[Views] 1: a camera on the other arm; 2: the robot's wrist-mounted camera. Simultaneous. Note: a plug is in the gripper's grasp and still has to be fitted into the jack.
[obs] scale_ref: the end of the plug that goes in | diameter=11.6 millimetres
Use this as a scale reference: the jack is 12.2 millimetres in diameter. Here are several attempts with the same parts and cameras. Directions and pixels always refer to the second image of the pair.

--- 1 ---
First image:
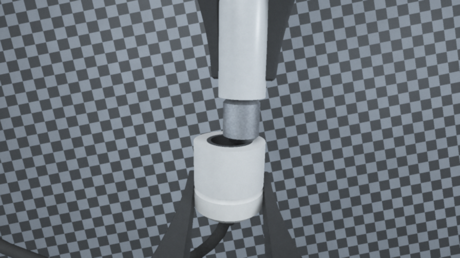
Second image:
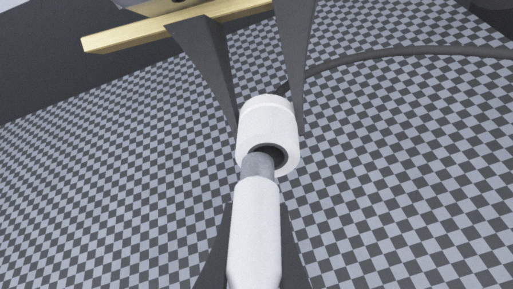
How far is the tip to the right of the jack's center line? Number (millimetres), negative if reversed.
-3.4
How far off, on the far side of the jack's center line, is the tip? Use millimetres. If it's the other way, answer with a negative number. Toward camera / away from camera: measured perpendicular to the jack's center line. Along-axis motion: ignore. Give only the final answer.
1.2

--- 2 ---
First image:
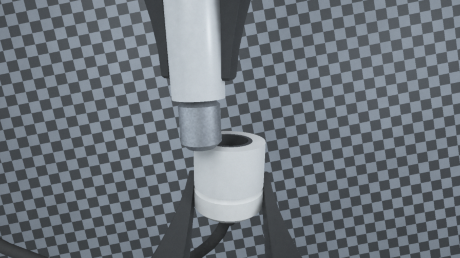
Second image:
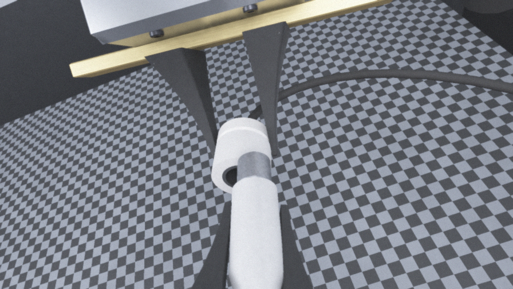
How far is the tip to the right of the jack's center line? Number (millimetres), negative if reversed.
4.3
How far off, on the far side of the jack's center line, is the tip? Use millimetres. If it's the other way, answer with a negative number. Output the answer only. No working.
-12.1
